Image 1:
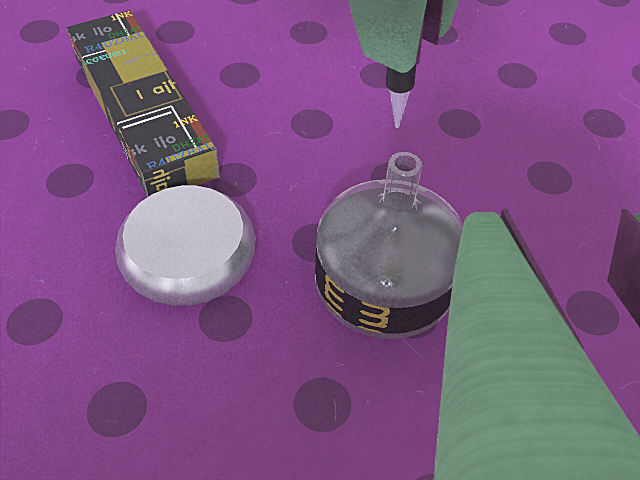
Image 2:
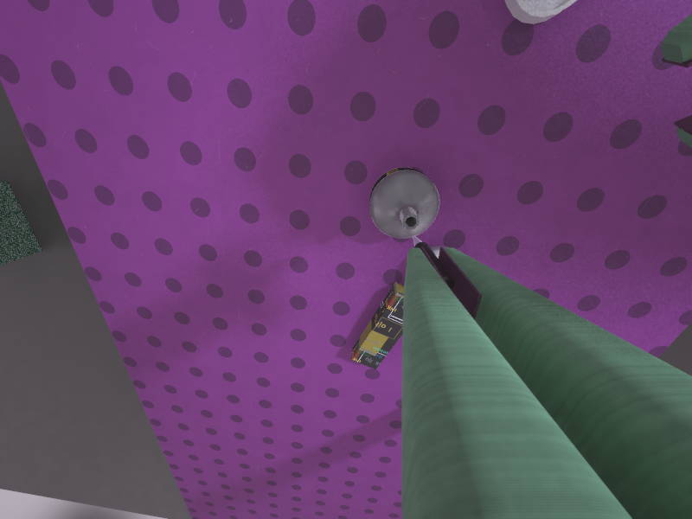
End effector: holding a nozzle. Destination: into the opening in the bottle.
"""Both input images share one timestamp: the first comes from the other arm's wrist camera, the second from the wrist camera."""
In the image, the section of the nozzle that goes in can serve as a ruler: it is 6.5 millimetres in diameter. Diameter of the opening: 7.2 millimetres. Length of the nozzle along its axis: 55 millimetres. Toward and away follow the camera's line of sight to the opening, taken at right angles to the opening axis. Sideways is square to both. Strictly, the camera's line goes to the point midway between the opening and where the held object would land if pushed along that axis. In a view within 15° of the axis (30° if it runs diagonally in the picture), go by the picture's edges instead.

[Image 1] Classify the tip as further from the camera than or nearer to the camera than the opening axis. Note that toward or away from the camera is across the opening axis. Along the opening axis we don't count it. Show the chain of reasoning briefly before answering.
Image 1: tip at (397, 126), opening at (405, 163)
Image 2: tip at (413, 236), opening at (410, 222)
Let g be the gap along the axis, d the offset away from image 1's camera, and s the offset to the right in image 1
s ≈ -4.5 mm
In image 1 it looks 10.7 mm out along the axis: 0.7 g + 0.71 d + 0.01 s = 10.7
In image 2 it looks -2.0 mm across the axis (right is positive): -1.0 d + 0.02 s = -2.0
Solving: g = 13.4 mm, d = 1.9 mm
=> Further

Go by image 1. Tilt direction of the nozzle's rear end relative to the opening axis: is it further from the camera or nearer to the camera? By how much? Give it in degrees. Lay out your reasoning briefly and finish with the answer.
Tip at (397, 126)
20 mm back along its center line: (400, 78)
If it were straight, that would be at (404, 75)
The difference has a component of 3.4 px nearer to the camera
At about 2.24 px/mm, that's 3.4 / 2.24 = 1.5 mm
Its rear end leans asin(1.5 / 20) = 4° that way, so its tip points further from the camera
=> 4° nearer

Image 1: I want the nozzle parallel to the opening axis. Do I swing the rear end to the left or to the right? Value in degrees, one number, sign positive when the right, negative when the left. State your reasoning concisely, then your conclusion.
Tip at (397, 126)
20 mm back along its center line: (400, 78)
If it were straight, that would be at (404, 75)
The difference has a component of 3.8 px to the left
At about 3.49 px/mm, that's 3.8 / 3.49 = 1.1 mm
Its rear end leans asin(1.1 / 20) = 3° that way, so its tip points to the right
=> +3

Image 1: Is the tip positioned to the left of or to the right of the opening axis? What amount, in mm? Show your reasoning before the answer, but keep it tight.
Tip at (397, 126), opening at (405, 163)
Gap along the axis ≈ 13.5 mm
Pushed straight in, it lands at (392, 156)
Its miss has a component of 13.9 px to the left
Scale that way ≈ 3.09 px/mm
Offset = 13.9 / 3.09 = 4.5 mm
=> 4.5 mm left
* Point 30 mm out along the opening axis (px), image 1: (418, 91)
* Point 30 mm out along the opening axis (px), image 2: (418, 238)
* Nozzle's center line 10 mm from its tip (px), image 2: (417, 242)
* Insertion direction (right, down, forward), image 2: [0.09, -0.43, 0.90]
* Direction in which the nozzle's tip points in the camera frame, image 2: [0.00, -0.45, 0.90]
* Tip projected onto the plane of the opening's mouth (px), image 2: (410, 229)

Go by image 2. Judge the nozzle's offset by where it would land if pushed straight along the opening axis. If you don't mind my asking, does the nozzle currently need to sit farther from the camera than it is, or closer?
closer

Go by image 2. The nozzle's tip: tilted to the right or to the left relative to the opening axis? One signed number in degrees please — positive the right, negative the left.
-4

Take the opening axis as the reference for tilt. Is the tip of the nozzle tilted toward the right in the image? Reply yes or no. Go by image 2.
no
